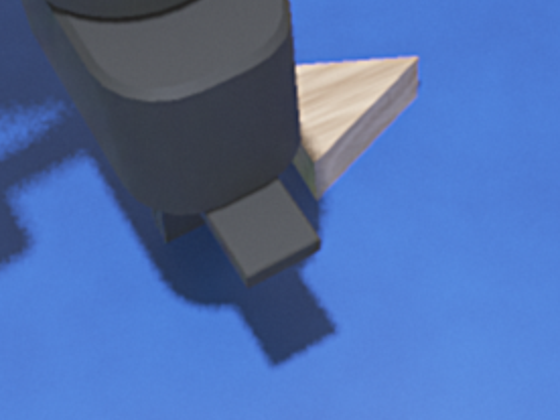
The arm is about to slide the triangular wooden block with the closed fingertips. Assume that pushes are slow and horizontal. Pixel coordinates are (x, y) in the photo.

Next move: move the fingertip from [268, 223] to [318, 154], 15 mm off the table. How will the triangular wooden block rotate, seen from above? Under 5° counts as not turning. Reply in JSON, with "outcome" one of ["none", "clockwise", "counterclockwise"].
{"outcome": "counterclockwise"}
